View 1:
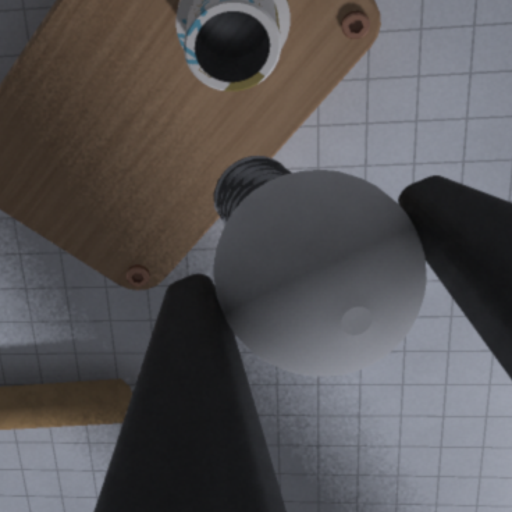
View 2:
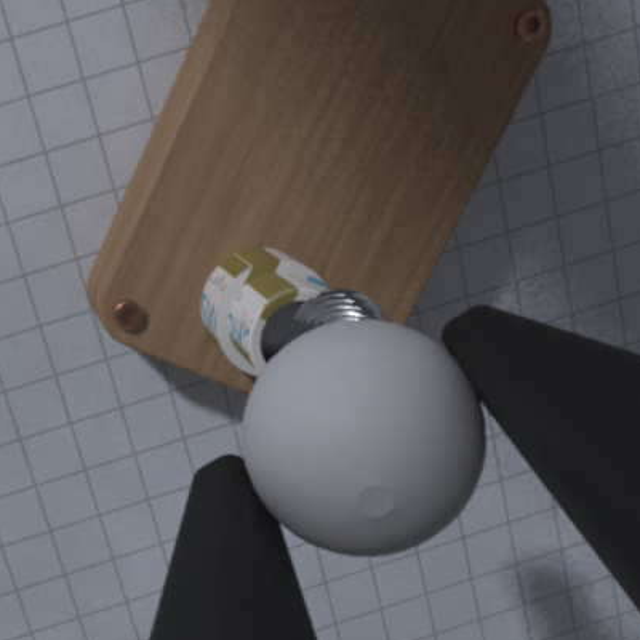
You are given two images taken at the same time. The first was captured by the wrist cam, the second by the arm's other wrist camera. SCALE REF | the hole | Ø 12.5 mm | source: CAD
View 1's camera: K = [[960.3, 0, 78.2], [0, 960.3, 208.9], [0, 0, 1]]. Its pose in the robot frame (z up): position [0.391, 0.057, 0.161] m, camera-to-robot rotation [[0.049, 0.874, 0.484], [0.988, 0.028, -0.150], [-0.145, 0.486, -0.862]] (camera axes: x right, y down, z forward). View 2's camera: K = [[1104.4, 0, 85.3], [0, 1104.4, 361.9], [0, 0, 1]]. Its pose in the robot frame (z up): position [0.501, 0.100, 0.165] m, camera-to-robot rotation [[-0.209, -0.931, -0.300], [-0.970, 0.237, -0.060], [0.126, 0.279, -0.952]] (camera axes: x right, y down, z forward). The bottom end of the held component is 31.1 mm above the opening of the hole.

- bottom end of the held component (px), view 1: (252, 192)
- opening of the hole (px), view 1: (232, 47)
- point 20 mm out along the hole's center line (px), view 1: (231, 93)
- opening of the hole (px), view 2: (299, 340)
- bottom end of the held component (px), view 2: (337, 330)
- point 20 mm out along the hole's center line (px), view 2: (345, 378)
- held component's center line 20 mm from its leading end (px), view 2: (354, 406)
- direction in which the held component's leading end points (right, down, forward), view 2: [0.11, -0.44, 0.89]
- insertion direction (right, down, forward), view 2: [-0.13, -0.28, 0.95]
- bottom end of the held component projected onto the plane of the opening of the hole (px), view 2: (267, 278)
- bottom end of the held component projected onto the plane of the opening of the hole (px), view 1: (250, 107)

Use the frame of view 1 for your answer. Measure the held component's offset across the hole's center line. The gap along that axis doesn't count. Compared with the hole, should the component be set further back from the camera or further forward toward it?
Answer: Further forward

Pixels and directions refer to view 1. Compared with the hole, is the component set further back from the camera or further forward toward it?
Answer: Further back

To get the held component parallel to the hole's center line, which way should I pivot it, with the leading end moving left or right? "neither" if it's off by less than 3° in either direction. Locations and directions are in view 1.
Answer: right

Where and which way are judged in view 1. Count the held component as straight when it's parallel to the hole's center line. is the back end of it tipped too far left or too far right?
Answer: right

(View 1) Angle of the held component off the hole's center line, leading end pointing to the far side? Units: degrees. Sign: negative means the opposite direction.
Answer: 6

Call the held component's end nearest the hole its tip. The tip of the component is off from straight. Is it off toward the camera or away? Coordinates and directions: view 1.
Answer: away
